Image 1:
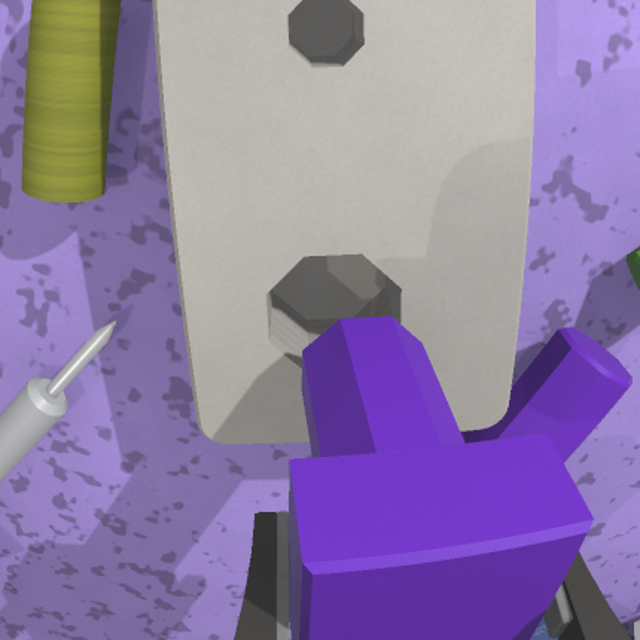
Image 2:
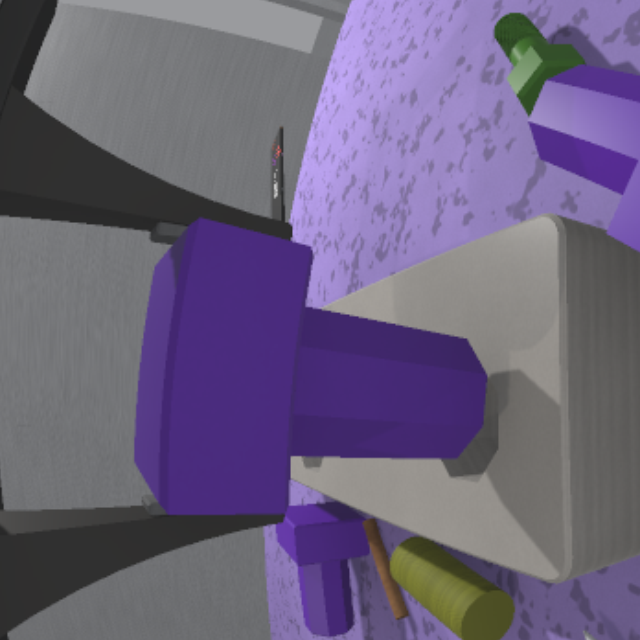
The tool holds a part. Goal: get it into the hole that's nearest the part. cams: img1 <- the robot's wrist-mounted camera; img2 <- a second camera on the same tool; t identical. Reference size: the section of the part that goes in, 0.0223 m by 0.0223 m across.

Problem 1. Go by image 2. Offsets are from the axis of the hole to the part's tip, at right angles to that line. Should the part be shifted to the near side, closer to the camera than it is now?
No

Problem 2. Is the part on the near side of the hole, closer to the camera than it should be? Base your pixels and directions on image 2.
Yes

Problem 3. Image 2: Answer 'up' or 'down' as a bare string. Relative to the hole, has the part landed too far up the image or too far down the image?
up

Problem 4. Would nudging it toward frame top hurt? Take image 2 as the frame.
Yes

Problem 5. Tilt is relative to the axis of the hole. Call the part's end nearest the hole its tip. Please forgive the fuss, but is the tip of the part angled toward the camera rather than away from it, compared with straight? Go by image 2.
No

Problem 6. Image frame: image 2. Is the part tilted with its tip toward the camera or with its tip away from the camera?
It's tilted 6.7° with its tip away from the camera.

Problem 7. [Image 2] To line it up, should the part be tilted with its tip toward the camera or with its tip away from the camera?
Tilt it 6.7° with its tip toward the camera.

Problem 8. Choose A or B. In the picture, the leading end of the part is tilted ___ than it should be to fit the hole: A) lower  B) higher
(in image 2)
A

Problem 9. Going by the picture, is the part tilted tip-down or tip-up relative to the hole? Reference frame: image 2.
tip-down

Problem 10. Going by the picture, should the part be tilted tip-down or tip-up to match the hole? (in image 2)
tip-up
